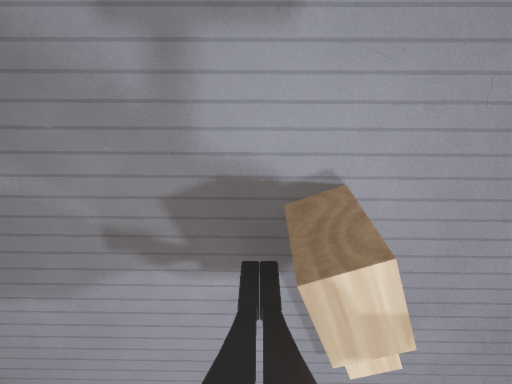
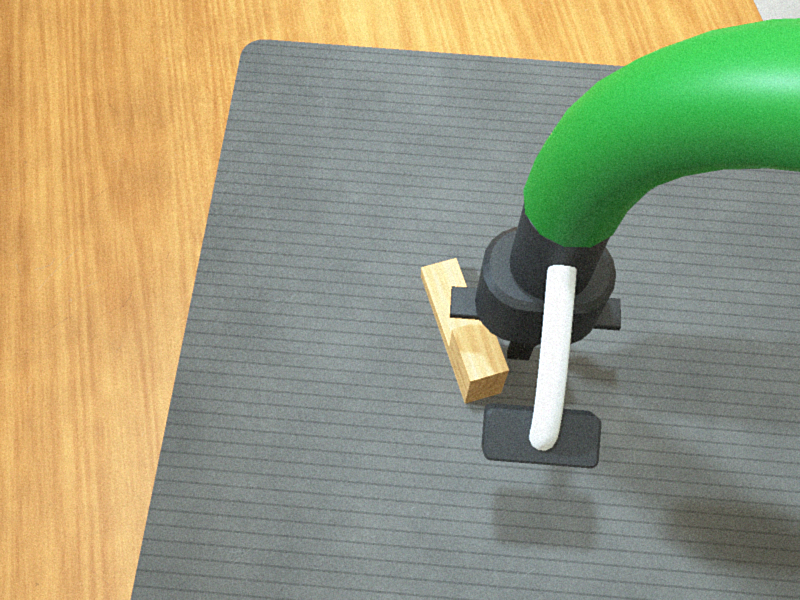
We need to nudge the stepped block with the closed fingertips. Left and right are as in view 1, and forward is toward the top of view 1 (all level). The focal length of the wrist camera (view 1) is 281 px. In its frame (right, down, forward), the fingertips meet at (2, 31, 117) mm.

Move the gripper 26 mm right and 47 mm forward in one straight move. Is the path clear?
No.
